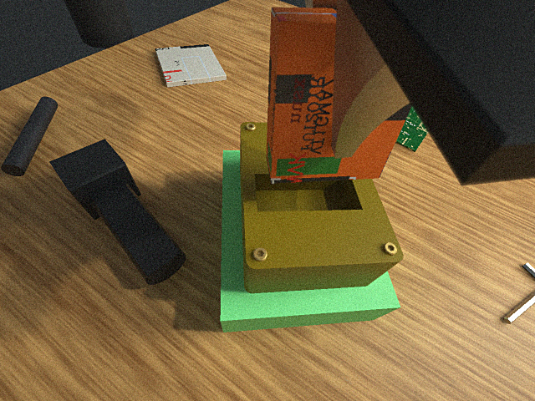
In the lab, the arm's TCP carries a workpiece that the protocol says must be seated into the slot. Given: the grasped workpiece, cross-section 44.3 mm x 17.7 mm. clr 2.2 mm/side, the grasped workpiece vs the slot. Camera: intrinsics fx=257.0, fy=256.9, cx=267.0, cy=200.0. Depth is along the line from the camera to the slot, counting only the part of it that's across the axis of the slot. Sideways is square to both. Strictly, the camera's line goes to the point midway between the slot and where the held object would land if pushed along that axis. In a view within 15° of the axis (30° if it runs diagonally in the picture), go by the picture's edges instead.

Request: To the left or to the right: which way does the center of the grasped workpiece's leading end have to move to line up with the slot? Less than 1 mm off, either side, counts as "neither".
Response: Left

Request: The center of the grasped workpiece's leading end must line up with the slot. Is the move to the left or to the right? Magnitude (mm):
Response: Left, 1.7 mm

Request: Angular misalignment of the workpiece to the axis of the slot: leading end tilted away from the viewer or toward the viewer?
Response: Toward

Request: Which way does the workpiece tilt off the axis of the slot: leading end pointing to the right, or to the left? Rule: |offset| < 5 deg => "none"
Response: Right

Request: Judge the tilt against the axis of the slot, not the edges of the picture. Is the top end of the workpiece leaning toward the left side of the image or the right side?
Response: Left side
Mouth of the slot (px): (307, 191)
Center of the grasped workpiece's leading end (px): (320, 167)
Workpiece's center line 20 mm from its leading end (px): (330, 124)
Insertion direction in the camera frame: [-0.10, 0.58, 0.81]

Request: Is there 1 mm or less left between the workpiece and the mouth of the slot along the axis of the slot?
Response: No
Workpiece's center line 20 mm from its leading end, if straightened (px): (335, 129)
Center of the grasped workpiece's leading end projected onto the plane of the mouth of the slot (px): (311, 191)
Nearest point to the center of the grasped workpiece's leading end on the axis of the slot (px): (315, 167)
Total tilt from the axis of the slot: 9 deg
